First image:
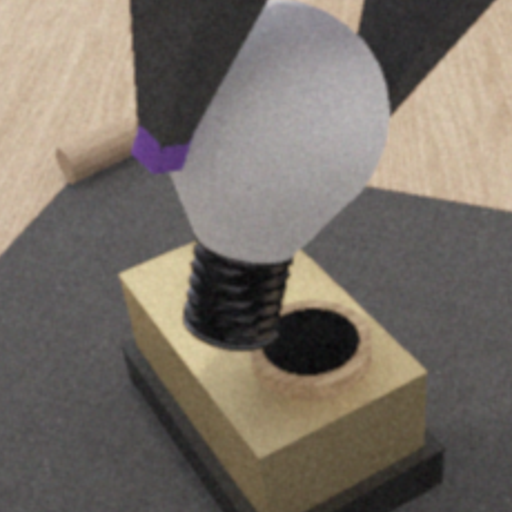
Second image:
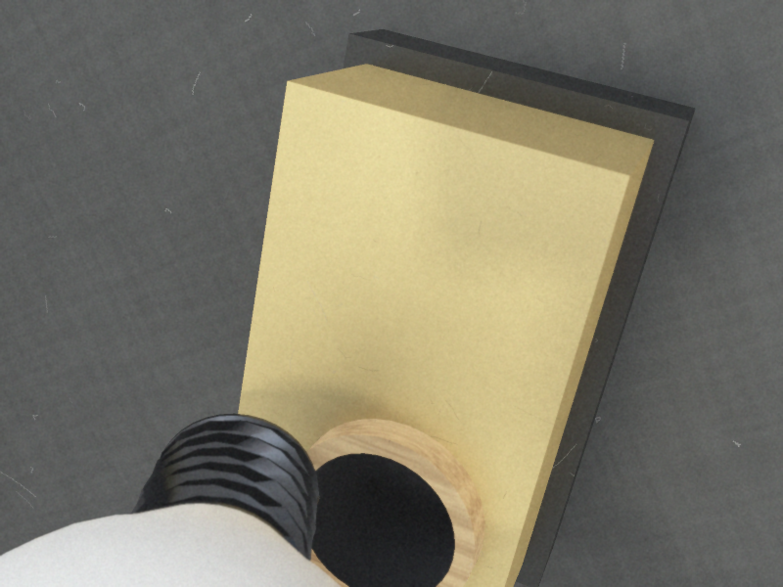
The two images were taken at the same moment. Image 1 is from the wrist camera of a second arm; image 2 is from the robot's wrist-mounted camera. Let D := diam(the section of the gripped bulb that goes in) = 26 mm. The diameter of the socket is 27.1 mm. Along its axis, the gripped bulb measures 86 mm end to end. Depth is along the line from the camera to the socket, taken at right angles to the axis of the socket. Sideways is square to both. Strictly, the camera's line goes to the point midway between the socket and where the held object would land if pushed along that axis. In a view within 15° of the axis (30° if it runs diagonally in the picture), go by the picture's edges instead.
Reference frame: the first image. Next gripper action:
Swing the gripped bulb's back end 17.0° to the left and 12.3° nearer to the camera, pivoting on its leading end. Move the gripped bulb 21 mm to the right and 3 mm further from the camera. Then slide it straight in.
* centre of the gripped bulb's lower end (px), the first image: [228, 327]
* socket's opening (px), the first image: [310, 340]
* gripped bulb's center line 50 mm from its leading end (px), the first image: [264, 148]
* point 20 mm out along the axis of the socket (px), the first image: [305, 284]
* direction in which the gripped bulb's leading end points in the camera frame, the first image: [-0.20, 0.87, 0.46]
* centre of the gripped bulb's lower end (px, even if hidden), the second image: [237, 483]
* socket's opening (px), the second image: [375, 528]
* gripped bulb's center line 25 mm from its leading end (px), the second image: [207, 585]
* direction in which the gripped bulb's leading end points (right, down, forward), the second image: [0.00, -0.34, 0.94]
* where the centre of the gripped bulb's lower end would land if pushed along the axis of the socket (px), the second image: [271, 451]
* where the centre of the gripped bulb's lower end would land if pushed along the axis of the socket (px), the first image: [233, 357]
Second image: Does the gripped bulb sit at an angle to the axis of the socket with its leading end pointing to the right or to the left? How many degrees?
left, 17.2°
